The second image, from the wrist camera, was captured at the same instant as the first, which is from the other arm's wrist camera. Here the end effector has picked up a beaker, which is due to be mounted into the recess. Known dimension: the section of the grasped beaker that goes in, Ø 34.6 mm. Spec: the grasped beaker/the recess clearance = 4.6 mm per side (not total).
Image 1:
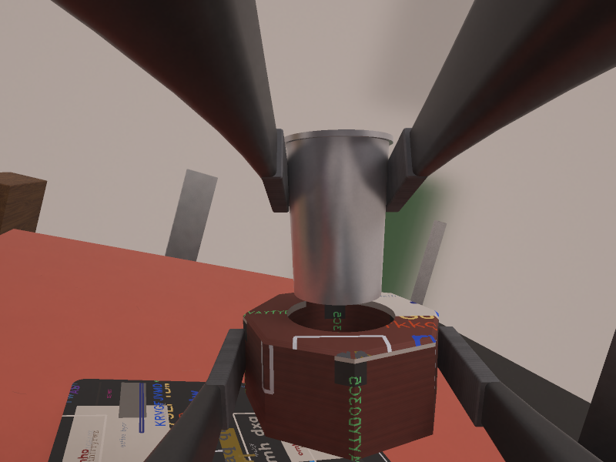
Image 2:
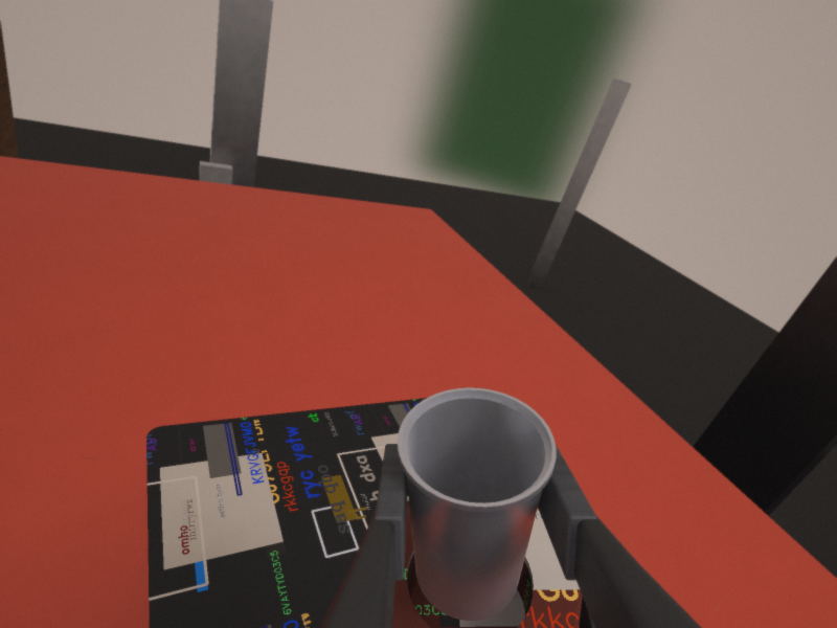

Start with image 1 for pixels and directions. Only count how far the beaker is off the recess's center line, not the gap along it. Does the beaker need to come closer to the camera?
No.
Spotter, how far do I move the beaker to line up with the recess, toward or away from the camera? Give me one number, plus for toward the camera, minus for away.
-2.2 mm
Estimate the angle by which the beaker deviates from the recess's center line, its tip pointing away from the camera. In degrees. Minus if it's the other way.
0.2
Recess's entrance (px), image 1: (340, 312)
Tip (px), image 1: (337, 292)
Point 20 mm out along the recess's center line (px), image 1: (340, 264)
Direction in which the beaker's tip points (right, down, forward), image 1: [0.01, 0.99, 0.10]
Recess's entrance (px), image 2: (469, 575)
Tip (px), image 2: (466, 566)
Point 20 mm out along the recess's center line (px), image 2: (472, 540)
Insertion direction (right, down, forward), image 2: [0.01, 0.85, 0.53]
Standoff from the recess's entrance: 8.9 mm
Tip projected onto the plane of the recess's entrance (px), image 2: (465, 581)
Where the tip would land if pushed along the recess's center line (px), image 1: (337, 313)
